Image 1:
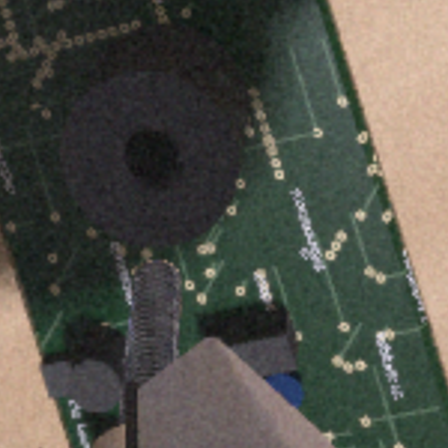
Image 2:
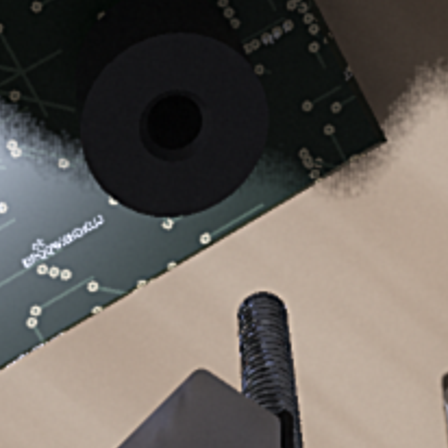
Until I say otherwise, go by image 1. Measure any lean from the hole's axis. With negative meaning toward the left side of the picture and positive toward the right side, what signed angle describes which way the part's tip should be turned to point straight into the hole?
+7°
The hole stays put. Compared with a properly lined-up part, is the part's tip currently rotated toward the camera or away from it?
The tip is rotated 6° toward the camera.
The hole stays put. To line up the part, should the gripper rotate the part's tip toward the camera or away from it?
Rotate the tip 6° away from the camera.
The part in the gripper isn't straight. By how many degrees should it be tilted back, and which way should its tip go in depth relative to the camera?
6°, tip away from the camera
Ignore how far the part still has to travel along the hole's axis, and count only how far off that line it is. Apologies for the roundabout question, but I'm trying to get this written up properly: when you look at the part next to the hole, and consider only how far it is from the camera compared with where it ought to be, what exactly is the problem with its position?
It's too close to the camera
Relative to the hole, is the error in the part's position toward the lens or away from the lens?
Toward the lens
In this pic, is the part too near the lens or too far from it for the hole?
Too near
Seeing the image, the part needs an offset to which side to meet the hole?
The left
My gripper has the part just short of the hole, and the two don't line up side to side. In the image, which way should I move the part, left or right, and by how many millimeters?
Left, 3.7 mm
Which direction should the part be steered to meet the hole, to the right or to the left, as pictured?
It should be steered to the left.
